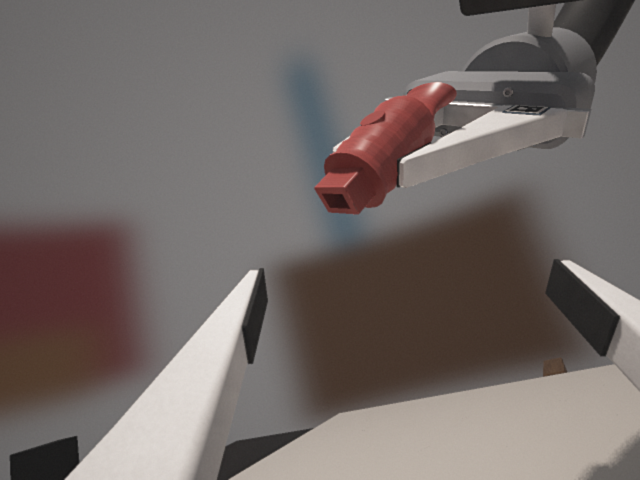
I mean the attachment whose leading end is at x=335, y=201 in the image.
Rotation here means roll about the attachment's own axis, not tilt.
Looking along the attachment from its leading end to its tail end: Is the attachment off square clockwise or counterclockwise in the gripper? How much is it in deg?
counterclockwise, 13.9°

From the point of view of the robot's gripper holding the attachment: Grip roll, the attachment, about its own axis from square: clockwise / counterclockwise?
clockwise

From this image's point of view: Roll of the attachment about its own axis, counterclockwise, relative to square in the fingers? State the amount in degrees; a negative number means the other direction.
13.9

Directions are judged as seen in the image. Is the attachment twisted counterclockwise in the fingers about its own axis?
yes
